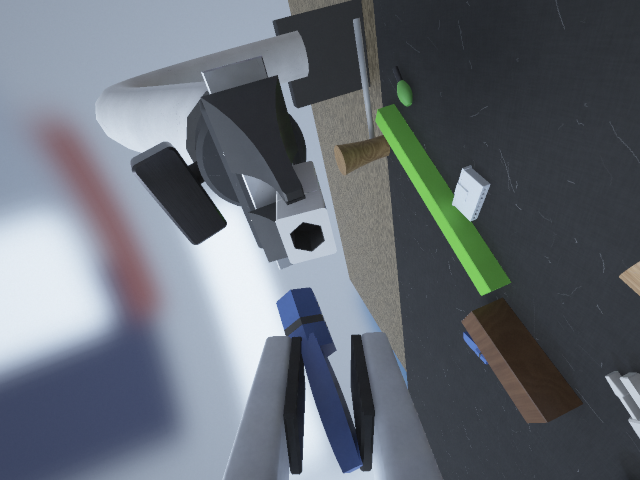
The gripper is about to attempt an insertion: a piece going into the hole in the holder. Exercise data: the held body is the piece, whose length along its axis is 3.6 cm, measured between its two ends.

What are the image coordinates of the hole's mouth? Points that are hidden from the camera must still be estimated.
(307, 237)
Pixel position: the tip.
(296, 298)
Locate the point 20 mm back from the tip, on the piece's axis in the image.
(324, 379)
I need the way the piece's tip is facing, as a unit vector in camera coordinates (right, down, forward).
[-0.35, -0.71, 0.61]
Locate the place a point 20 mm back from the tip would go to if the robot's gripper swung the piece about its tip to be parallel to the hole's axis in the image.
(300, 371)
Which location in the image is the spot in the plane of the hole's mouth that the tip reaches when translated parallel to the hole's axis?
(292, 245)
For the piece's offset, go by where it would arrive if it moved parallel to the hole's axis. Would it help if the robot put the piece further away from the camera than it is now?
No
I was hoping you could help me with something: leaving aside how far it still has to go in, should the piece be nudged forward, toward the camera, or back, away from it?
forward
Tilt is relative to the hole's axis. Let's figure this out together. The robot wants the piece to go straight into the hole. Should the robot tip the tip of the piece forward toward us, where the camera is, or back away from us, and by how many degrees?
Back away from us, 16 degrees.
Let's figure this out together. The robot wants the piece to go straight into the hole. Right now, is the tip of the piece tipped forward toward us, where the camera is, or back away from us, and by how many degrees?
Forward toward us, 16 degrees.
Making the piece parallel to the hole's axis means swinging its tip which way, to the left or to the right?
right
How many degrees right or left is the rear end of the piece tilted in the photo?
13° right.
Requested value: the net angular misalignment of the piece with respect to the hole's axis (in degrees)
21°
